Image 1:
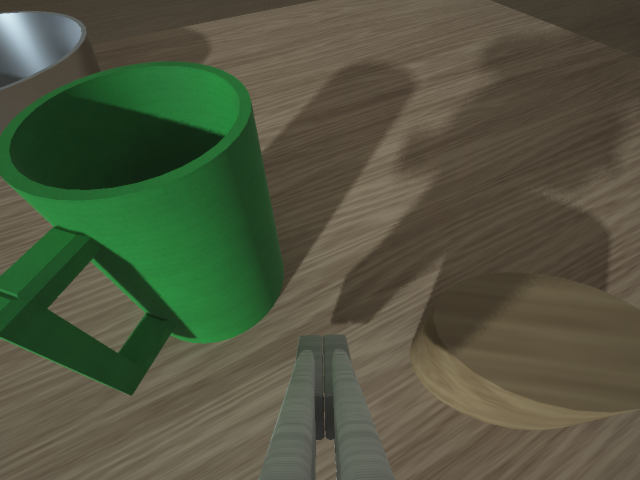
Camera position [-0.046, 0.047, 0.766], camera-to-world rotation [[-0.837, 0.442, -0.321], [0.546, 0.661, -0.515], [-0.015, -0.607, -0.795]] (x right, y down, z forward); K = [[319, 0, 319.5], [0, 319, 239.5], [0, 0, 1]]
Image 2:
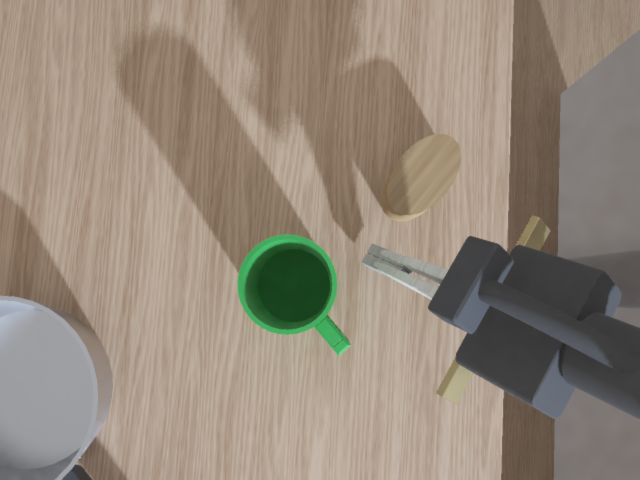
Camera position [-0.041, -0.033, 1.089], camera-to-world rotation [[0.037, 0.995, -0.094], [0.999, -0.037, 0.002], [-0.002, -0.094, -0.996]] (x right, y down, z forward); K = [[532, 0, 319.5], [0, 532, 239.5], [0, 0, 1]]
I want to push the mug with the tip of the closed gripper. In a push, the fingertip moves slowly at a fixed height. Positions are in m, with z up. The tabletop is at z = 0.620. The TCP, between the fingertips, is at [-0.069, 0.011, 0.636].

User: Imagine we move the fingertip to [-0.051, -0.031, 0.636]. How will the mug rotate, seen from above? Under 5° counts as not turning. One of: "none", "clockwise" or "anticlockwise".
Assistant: none

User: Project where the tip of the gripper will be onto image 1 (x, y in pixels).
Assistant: [239, 295]

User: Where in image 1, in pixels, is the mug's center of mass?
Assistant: [183, 239]

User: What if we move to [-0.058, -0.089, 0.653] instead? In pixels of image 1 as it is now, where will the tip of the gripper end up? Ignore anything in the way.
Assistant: [198, 188]
